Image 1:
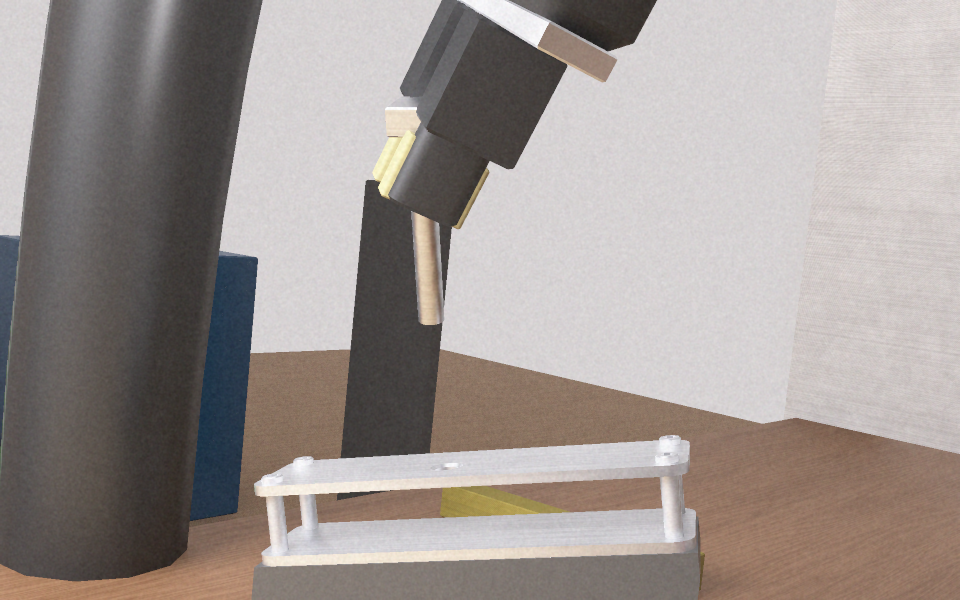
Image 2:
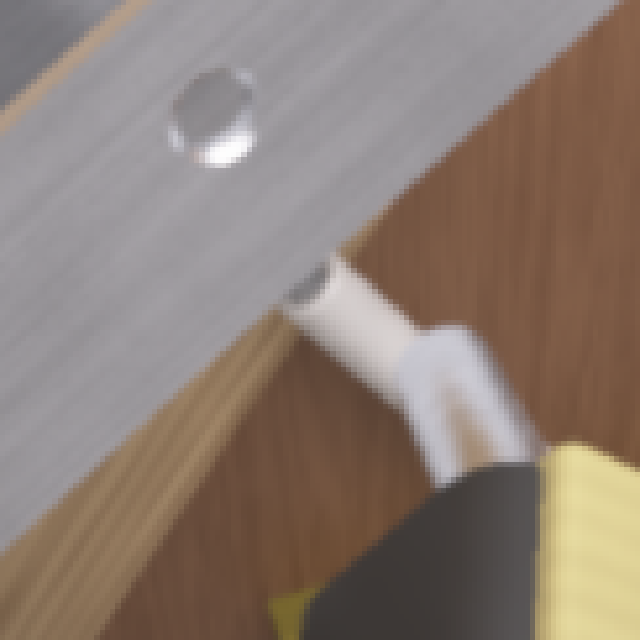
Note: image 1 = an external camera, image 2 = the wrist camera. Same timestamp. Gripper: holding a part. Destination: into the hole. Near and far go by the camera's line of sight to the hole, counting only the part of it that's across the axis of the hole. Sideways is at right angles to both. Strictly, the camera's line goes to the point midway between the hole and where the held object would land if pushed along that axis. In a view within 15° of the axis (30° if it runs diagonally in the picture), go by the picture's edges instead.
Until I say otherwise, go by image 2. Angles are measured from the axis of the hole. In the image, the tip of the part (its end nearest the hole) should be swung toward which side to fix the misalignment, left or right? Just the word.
left
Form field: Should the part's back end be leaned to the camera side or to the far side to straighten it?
The back end should be leaned 20° to the far side.
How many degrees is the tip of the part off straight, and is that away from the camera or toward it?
20°, away from the camera
